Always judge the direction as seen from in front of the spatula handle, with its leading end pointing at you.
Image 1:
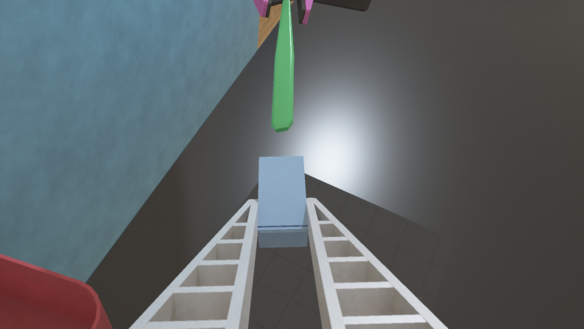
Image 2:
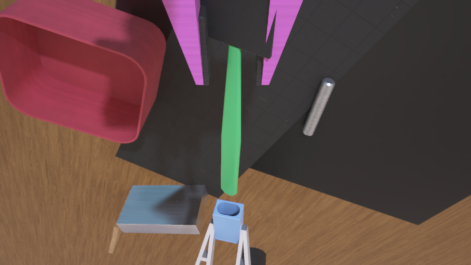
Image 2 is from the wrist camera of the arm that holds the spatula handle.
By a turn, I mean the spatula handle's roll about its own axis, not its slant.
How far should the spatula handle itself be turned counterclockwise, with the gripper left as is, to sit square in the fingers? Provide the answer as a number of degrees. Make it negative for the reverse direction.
-30
